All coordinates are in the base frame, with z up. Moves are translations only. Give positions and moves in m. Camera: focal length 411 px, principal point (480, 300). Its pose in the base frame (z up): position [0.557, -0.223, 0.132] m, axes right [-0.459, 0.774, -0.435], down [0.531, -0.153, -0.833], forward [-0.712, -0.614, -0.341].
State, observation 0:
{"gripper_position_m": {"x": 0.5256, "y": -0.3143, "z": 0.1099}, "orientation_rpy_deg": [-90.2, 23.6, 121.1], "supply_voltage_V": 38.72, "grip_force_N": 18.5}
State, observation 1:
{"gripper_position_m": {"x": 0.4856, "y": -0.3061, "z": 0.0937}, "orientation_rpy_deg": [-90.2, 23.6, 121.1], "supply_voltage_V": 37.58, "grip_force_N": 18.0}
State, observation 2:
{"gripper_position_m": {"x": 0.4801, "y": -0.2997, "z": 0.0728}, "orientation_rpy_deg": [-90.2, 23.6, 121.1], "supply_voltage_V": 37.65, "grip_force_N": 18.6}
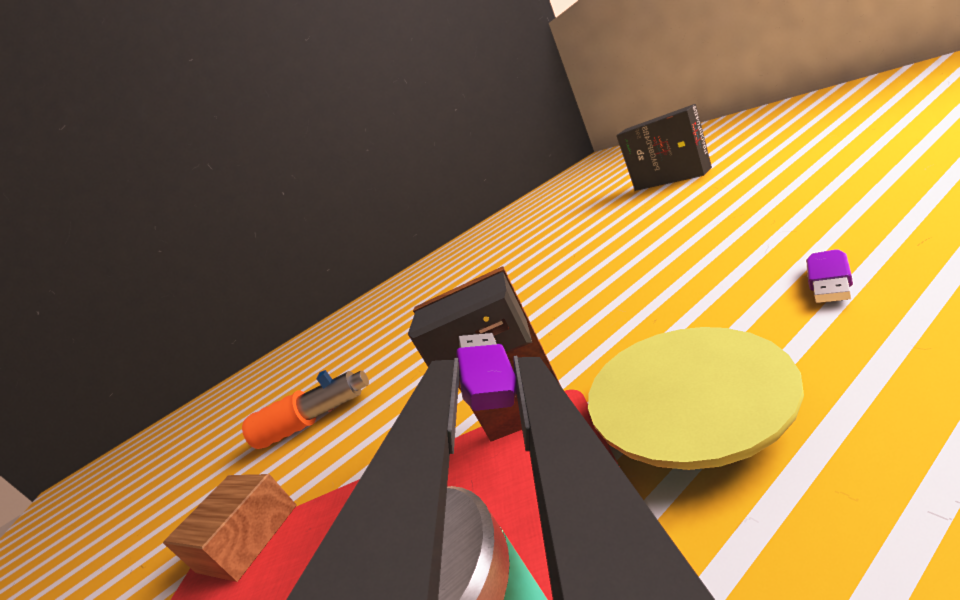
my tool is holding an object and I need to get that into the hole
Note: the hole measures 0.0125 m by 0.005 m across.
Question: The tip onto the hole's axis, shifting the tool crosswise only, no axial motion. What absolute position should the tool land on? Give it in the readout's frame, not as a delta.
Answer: {"x": 0.4776, "y": -0.2955, "z": 0.0688}

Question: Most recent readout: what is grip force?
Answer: 18.6 N

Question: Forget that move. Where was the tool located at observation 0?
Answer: {"x": 0.5256, "y": -0.3143, "z": 0.1099}
